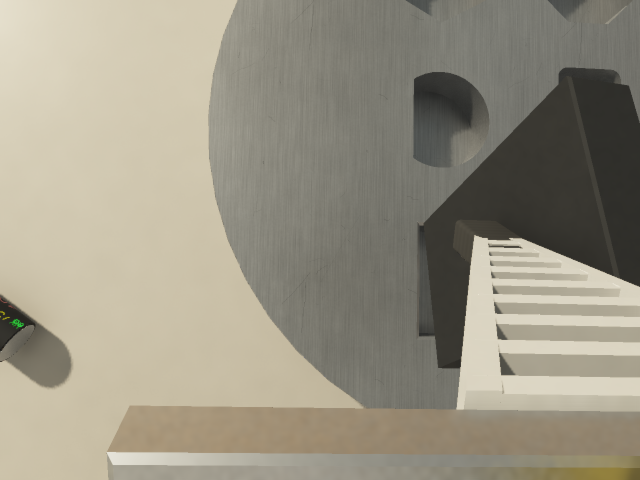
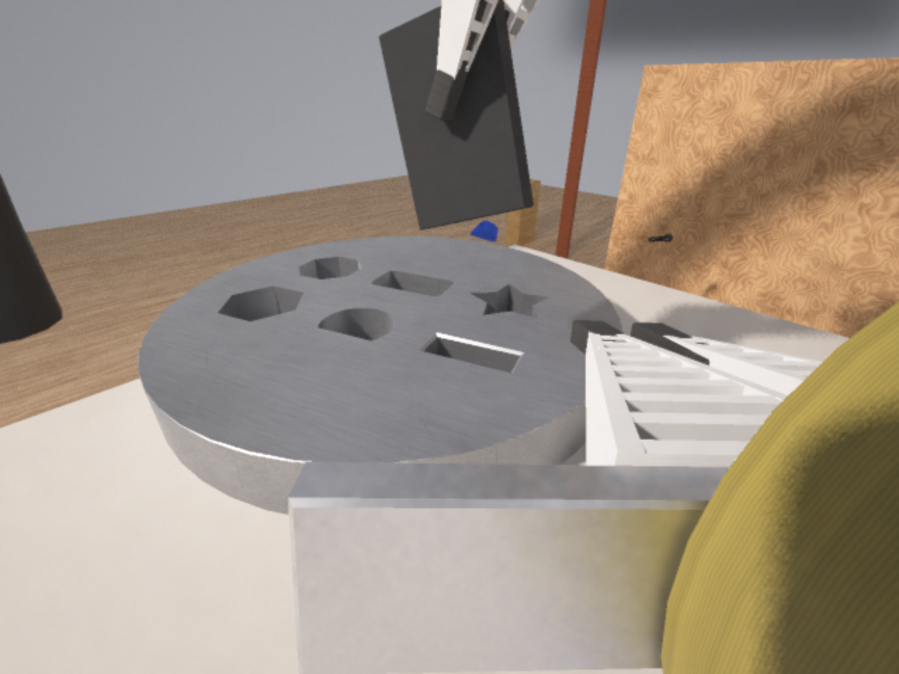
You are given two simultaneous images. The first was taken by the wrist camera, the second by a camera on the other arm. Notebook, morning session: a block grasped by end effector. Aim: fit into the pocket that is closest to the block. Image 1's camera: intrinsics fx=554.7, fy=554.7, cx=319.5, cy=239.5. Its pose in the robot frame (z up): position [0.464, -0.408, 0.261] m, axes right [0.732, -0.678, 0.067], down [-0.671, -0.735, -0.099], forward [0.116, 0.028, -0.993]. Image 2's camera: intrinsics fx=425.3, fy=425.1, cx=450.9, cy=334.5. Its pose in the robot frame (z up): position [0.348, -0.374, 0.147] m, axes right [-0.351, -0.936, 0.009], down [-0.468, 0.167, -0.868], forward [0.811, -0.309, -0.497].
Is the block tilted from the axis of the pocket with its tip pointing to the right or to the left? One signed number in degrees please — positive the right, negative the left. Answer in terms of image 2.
13
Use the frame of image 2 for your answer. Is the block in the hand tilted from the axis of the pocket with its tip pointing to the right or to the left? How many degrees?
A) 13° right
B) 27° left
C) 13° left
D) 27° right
A
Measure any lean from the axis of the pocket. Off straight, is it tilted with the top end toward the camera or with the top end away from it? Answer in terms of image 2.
Top away
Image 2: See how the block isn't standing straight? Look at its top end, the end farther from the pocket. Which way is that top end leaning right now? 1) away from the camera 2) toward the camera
1
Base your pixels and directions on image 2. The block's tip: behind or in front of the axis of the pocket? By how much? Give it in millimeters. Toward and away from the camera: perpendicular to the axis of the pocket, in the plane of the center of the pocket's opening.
18.5 mm in front
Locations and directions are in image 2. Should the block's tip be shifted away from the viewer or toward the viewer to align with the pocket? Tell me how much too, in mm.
18.5 mm away
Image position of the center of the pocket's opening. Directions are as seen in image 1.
[440, 280]
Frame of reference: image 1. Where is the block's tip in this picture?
[451, 293]
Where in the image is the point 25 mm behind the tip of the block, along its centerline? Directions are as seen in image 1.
[496, 263]
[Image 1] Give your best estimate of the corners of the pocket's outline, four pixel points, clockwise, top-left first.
[420, 224], [461, 226], [461, 337], [419, 336]
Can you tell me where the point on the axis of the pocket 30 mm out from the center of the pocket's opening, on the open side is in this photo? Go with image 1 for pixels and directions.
[463, 278]
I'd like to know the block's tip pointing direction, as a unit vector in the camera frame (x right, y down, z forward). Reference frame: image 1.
[-0.23, 0.38, 0.90]
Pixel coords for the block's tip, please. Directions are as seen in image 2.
[475, 218]
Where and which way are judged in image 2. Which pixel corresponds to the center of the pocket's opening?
[471, 351]
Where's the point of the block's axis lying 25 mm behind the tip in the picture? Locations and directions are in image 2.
[463, 151]
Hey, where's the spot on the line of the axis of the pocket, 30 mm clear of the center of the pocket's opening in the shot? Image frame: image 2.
[473, 297]
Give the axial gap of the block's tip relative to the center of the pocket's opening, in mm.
72.1
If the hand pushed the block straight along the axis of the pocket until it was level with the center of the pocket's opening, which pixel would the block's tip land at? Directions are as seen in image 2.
[469, 372]
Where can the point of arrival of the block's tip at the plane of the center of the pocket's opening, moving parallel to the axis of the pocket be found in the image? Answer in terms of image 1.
[399, 294]
